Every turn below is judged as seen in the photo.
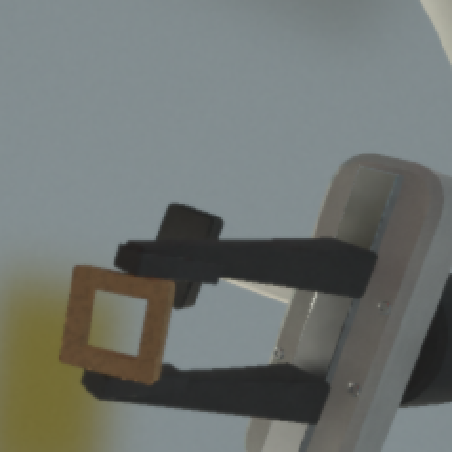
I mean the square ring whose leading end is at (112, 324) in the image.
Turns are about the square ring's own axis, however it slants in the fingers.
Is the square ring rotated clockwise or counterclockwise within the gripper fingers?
Counterclockwise
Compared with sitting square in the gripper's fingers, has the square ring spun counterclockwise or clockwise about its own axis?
Counterclockwise
